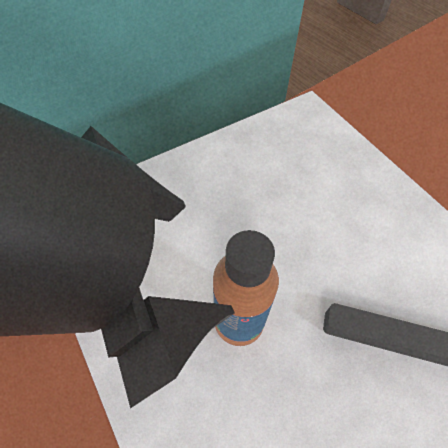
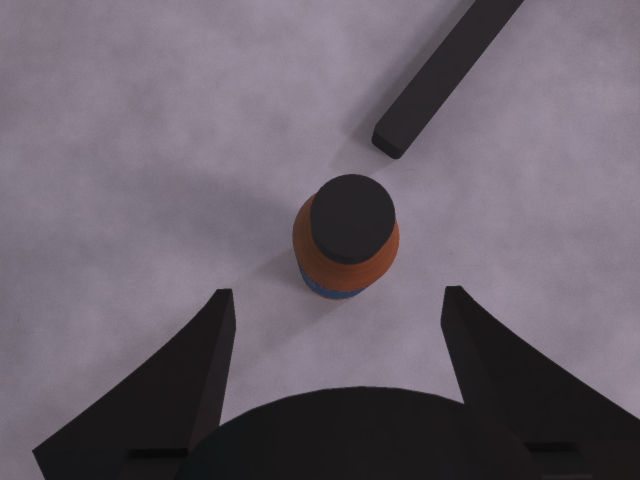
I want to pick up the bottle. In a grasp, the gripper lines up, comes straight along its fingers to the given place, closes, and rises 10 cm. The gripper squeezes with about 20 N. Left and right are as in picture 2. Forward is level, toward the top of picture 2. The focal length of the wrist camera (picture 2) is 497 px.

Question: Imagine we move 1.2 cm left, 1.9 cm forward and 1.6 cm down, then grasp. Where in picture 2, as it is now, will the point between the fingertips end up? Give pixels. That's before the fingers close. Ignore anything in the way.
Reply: (302, 251)

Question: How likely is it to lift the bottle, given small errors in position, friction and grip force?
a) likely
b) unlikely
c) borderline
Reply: c

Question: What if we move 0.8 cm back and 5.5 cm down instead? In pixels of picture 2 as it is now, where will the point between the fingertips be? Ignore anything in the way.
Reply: (333, 330)

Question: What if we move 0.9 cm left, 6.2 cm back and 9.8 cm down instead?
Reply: (312, 443)

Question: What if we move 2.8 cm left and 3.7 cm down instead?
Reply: (262, 309)

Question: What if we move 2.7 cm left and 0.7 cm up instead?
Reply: (247, 304)

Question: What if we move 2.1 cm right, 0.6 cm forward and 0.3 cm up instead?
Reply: (407, 285)

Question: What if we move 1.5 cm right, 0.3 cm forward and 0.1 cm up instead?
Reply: (385, 295)

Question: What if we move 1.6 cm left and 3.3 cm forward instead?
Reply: (288, 203)

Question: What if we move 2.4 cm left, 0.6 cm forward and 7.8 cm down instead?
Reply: (280, 299)
